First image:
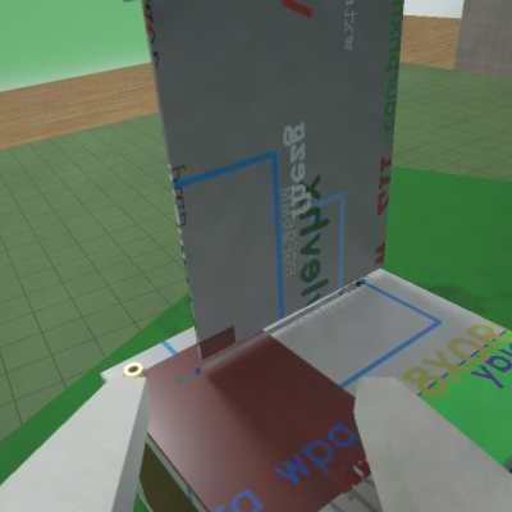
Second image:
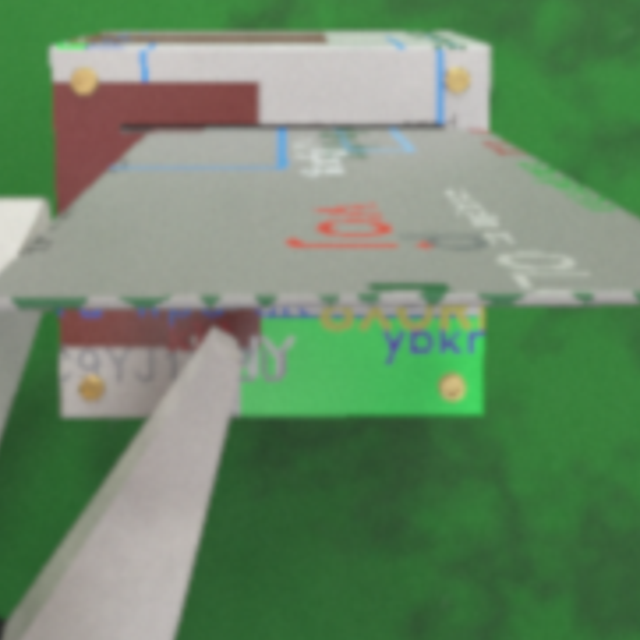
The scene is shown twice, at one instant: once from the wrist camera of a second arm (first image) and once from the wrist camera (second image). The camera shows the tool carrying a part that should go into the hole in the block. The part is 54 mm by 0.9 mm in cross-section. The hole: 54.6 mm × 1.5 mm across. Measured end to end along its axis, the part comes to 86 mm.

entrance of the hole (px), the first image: (281, 325)
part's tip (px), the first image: (300, 308)
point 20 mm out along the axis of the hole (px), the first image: (278, 247)
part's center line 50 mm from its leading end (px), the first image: (295, 68)
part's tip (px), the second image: (317, 131)
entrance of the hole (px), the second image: (283, 127)
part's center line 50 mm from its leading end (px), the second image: (337, 193)
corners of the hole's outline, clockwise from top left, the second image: (124, 123), (443, 122), (442, 132), (124, 132)
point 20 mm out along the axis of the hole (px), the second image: (281, 150)
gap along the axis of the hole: 2.1 mm
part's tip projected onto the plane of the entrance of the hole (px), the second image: (317, 129)
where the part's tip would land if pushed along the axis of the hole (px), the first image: (300, 316)

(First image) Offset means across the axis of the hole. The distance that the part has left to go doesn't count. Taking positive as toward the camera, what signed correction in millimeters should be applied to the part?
+3.4 mm

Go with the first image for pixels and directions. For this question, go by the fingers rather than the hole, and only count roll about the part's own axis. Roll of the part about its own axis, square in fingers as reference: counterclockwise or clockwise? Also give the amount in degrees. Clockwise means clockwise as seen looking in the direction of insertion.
0.0°

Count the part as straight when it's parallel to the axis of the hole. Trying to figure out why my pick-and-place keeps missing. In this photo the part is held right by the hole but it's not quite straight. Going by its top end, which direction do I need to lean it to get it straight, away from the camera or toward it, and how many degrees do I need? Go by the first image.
Toward the camera, 2.2°

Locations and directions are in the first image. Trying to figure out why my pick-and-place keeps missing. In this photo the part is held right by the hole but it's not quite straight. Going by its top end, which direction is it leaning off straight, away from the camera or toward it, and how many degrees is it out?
Away from the camera, 2.2°

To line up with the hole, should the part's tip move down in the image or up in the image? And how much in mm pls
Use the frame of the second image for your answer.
up, 0.3 mm
